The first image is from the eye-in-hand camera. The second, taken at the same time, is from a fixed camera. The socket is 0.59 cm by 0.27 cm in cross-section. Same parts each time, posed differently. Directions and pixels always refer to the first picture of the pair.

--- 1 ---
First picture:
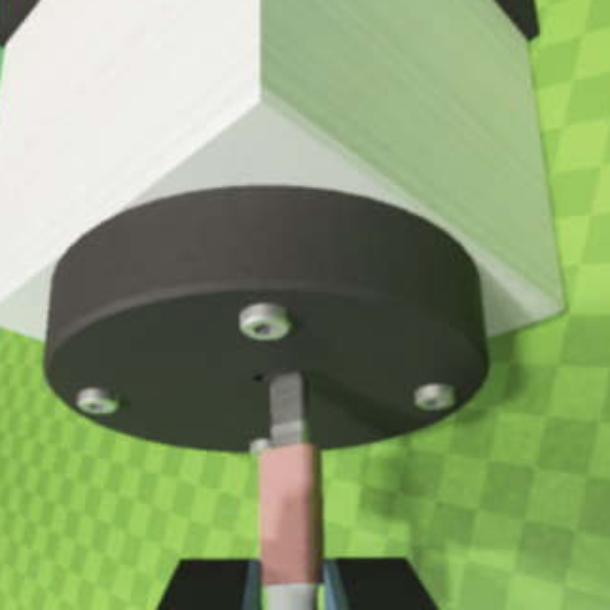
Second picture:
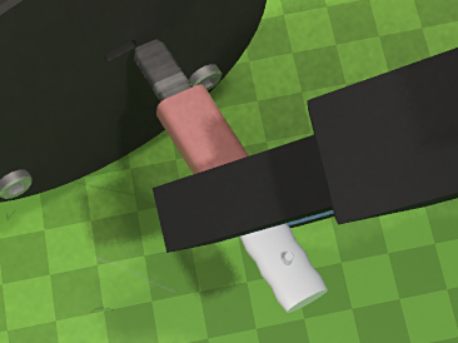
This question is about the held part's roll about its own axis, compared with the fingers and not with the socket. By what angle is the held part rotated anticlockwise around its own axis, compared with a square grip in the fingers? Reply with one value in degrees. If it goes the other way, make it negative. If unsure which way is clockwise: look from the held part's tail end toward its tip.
32
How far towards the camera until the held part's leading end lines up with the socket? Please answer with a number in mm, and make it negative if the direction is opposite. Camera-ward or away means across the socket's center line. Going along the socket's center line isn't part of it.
-2.7
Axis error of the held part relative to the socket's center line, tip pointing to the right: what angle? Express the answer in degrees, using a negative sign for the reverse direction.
0

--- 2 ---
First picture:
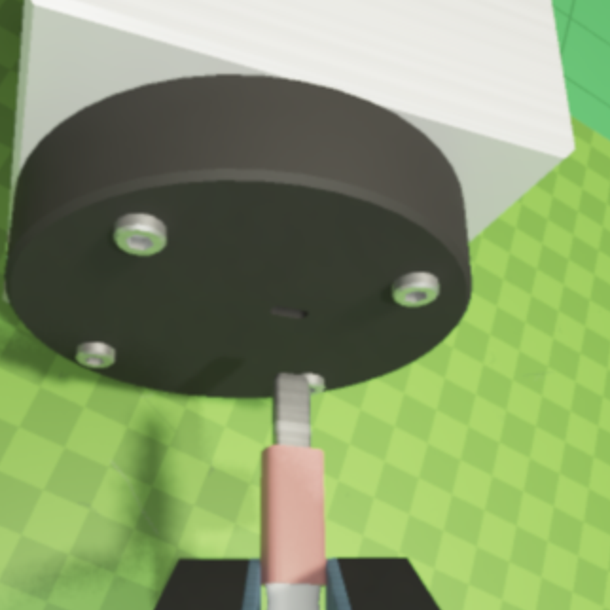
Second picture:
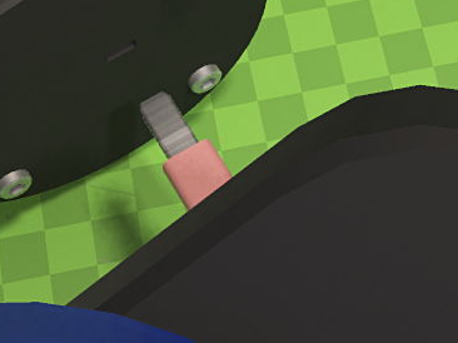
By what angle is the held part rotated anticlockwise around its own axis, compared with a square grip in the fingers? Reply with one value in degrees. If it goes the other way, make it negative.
-22
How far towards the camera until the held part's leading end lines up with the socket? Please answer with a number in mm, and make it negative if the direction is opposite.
0.0
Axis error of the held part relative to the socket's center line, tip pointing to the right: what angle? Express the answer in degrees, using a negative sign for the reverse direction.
0

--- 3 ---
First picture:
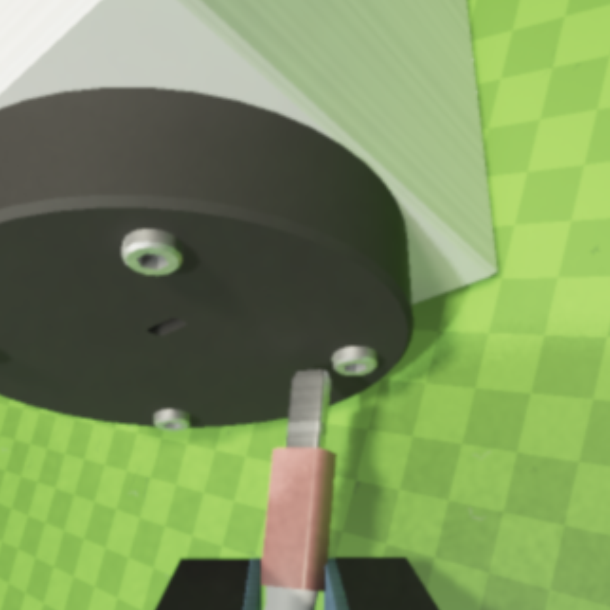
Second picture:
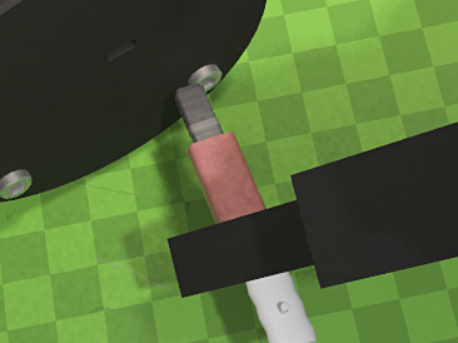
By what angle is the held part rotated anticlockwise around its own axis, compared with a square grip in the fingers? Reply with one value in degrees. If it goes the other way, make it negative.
31
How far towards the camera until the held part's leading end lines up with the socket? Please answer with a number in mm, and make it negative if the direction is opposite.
8.3
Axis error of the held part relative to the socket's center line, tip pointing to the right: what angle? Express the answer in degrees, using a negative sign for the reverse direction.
6
